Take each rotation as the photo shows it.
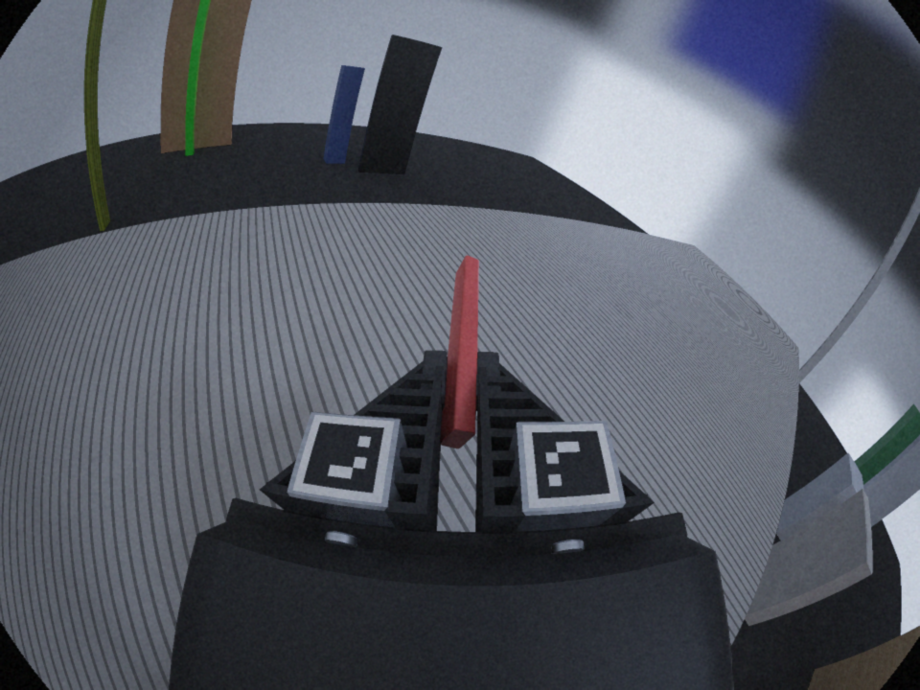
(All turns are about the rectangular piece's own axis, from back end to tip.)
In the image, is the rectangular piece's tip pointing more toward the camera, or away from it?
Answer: away
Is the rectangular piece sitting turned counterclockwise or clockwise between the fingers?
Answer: clockwise
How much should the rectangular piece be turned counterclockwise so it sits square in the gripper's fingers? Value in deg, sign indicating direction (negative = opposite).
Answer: 23
